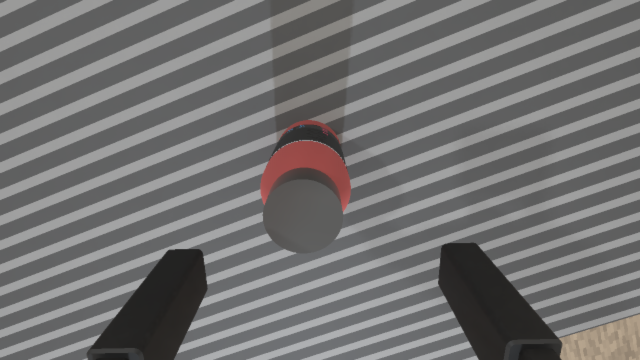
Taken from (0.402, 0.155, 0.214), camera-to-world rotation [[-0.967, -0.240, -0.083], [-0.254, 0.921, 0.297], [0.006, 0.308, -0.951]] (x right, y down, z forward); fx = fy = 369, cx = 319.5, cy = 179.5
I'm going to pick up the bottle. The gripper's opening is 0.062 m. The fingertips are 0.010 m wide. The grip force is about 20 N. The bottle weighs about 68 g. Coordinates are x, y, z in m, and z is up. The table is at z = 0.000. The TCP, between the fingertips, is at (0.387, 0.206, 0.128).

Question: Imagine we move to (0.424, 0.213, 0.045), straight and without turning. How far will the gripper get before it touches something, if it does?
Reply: About 0.057 m

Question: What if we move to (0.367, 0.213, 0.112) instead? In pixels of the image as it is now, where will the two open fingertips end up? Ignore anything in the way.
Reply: (280, 277) and (475, 272)

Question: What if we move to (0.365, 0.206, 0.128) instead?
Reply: (288, 288) and (517, 283)

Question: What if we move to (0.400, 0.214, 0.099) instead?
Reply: (188, 237) and (368, 233)

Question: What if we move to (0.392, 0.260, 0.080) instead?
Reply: (206, 316) and (350, 313)

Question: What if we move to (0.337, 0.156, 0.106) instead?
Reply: (424, 122) and (635, 118)

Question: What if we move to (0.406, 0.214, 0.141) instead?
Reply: (104, 313) and (368, 307)

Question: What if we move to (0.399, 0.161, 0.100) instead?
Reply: (219, 84) and (426, 79)
